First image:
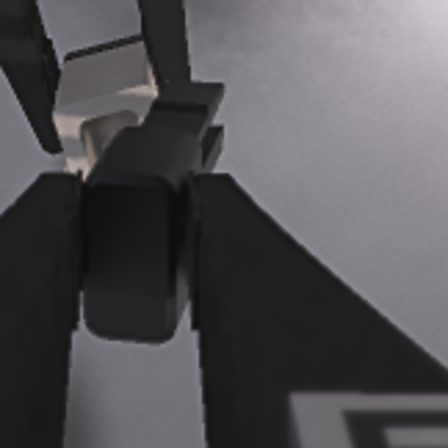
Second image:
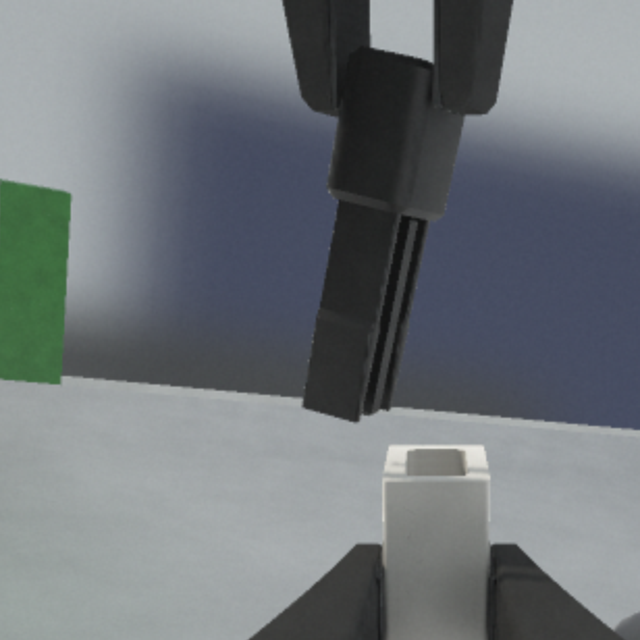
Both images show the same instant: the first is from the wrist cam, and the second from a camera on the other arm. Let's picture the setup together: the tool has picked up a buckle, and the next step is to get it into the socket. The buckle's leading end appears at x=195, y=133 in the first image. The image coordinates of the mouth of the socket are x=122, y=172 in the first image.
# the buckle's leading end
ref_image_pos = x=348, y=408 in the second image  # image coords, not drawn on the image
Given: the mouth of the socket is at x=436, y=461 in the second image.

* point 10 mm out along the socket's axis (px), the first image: x=121, y=195
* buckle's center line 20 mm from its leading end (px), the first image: x=167, y=188
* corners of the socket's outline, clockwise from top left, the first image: x=75, y=122, x=135, y=107, x=167, y=219, x=109, y=234
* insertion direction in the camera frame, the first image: [-0.02, -0.39, 0.92]
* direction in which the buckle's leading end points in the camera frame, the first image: [0.20, -0.42, 0.88]
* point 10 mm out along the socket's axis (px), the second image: x=436, y=391
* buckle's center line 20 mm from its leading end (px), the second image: x=377, y=256
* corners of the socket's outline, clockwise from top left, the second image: x=407, y=449, x=465, y=449, x=469, y=476, x=403, y=476
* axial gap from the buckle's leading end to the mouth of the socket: 9 mm
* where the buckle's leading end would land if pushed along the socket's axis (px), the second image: x=349, y=470
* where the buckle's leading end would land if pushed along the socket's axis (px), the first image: x=193, y=116
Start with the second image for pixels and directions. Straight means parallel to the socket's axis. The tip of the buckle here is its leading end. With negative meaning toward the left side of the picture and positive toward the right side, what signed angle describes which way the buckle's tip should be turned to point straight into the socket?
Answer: +13°
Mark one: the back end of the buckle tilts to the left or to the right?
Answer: right
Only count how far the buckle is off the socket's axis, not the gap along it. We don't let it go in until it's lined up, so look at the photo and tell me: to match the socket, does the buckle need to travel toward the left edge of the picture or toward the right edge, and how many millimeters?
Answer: Toward the right edge, 12 mm
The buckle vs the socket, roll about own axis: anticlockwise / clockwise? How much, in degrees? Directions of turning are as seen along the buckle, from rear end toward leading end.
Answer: clockwise, 15°
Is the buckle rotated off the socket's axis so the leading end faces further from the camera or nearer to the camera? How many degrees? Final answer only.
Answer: further, 1°
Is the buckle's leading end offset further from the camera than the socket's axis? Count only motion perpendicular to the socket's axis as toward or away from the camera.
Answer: no
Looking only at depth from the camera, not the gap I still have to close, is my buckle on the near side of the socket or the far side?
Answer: It's on the near side.
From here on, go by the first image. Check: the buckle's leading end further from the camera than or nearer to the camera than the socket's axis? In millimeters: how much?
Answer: nearer, 8 mm
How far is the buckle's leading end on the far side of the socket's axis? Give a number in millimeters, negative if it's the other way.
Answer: -8
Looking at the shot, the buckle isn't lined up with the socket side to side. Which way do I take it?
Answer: Left
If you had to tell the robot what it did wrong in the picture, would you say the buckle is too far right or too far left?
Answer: I'd say it's too far right.
